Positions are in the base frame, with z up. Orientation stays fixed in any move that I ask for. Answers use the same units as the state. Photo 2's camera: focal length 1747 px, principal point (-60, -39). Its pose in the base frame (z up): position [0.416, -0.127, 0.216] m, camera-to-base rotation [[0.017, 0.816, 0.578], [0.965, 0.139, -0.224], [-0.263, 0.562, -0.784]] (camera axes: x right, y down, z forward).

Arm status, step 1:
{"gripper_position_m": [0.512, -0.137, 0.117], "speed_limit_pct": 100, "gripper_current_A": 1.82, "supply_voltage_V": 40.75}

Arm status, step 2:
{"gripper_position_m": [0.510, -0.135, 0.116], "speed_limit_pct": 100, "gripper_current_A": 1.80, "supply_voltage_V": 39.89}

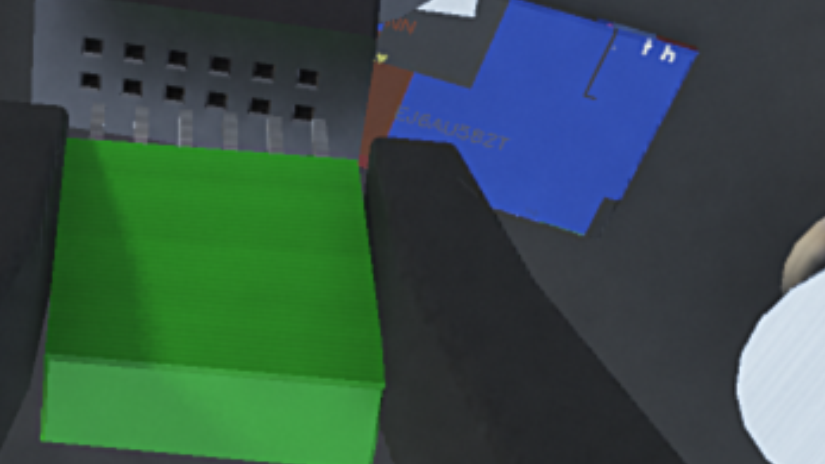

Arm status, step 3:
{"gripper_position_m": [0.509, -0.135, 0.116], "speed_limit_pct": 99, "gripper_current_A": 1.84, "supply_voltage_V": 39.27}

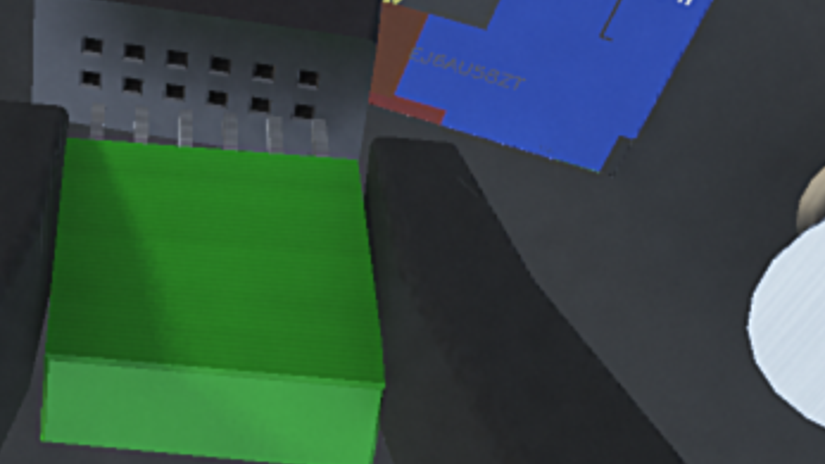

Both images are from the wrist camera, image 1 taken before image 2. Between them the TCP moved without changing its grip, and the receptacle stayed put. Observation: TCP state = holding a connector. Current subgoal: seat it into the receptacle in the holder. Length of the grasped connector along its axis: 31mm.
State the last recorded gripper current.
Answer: 1.84 A
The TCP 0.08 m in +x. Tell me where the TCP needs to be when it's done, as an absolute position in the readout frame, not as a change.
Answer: [0.589, -0.135, 0.116]
